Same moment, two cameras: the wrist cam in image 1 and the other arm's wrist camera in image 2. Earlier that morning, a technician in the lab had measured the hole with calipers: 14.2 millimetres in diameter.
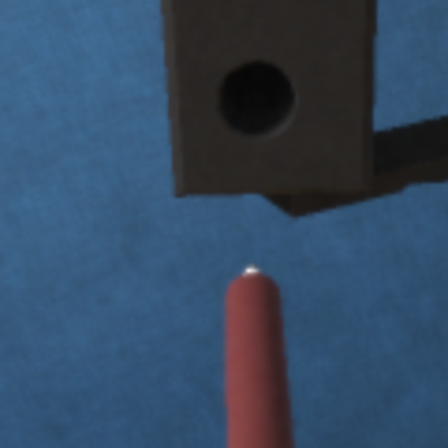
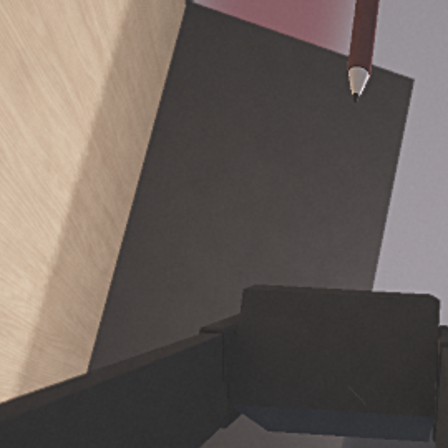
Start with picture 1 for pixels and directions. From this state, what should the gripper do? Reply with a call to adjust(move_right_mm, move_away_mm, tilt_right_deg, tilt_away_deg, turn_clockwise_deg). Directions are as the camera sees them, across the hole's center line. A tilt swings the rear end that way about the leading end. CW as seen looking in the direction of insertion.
adjust(0.7, -1.1, -1, 2, 0)
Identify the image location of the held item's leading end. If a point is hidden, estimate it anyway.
[252, 267]
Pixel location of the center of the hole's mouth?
[257, 101]
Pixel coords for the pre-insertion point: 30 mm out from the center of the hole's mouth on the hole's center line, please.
[257, 160]
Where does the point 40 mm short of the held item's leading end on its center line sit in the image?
[259, 419]
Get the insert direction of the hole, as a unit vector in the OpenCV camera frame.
[0.02, -0.55, 0.84]
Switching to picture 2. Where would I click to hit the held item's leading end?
[355, 102]
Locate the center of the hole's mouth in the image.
[337, 317]
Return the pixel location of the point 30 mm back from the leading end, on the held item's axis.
[365, 15]
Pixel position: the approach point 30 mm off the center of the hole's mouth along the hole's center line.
[347, 216]
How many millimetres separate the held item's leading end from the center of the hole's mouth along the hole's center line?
68 mm
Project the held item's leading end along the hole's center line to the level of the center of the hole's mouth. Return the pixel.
[334, 318]
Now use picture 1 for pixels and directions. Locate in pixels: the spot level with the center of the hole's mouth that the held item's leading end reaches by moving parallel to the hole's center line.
[253, 106]
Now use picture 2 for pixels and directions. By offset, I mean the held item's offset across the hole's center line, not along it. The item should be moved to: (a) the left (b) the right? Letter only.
b
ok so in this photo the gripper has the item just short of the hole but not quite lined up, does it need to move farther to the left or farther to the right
farther to the right
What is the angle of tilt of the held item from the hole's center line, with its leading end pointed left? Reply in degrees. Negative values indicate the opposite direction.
1
